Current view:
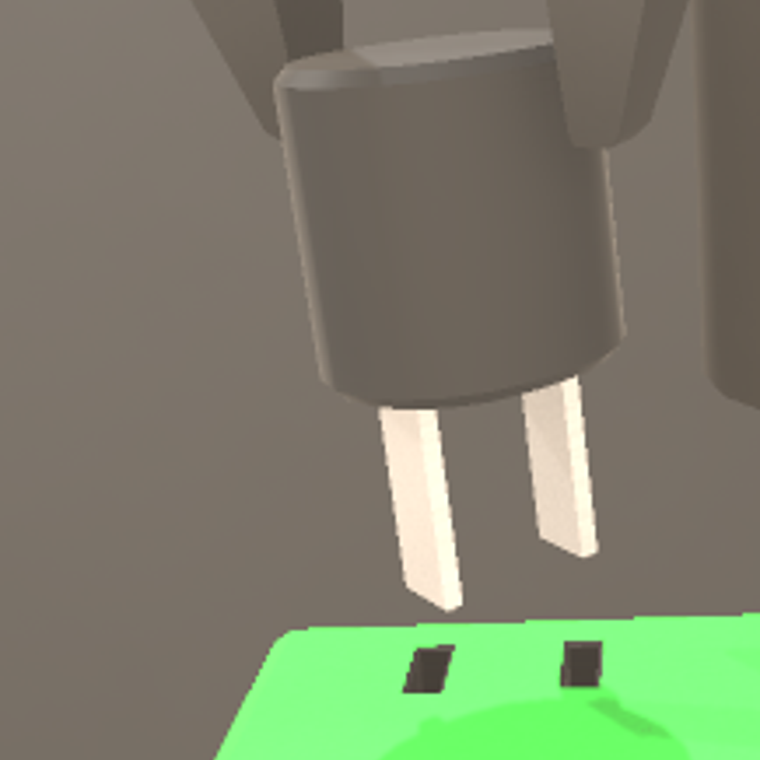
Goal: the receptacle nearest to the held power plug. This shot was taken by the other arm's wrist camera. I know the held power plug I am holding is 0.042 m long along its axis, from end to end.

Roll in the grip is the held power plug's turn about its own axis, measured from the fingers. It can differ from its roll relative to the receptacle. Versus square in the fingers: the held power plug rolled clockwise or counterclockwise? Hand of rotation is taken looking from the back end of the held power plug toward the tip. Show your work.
Across its tip, its midline runs from (426, 602) to (576, 545)
Square in the fingers, that would run from (457, 612) to (544, 537)
So it's rolled about 28° clockwise
Final answer: Clockwise
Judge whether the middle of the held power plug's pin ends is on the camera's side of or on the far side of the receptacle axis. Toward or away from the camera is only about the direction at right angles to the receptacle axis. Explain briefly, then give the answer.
Tip at (503, 573), receptacle at (505, 666)
Gap along the axis ≈ 9.2 mm
Pushed straight in, it lands at (510, 675)
Its miss has a component of 10.0 px towards the camera
Scale that way ≈ 5.78 px/mm
Offset = 10.0 / 5.78 = 1.7 mm
Final answer: Camera's side
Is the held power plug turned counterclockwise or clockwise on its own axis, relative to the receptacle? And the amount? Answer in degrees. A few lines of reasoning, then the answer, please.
Across its tip, its midline runs from (426, 602) to (576, 545)
Matched to the receptacle, that would run from (415, 580) to (591, 565)
So it's rolled about 38° counterclockwise
Final answer: Counterclockwise, 38°
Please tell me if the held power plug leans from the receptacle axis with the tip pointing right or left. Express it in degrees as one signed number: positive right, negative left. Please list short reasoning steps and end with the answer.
Tip at (503, 573)
30 mm back along its center line: (455, 207)
If it were straight, that would be at (477, 206)
The difference has a component of 22.2 px left
At about 13.45 px/mm, that's 22.2 / 13.45 = 1.7 mm
Its back end leans asin(1.7 / 30) = 3° that way, so its tip points right
Final answer: +3
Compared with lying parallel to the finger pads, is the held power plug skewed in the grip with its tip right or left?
Right
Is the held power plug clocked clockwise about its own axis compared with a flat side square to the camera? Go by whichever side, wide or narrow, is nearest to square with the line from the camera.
No
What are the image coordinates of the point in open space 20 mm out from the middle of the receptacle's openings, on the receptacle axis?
(489, 439)
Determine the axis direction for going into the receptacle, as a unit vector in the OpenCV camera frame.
[0.04, 0.96, 0.29]
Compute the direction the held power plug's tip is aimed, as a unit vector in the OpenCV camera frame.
[0.09, 0.95, 0.29]
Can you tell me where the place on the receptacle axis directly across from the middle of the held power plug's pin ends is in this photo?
(498, 564)
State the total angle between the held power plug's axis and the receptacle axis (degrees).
3°
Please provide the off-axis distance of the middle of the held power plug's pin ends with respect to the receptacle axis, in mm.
1.8 mm
